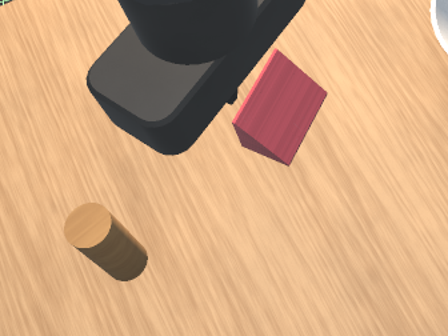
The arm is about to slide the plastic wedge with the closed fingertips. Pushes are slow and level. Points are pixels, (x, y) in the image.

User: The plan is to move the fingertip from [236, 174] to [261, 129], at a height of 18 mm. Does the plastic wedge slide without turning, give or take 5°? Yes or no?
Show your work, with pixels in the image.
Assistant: In the image, it goes mostly up.
The center of mass is at [276, 108].
The push's line passes through the center of mass.
Pushing up, through the center of mass, slides it with almost no turn.
Answer: Yes
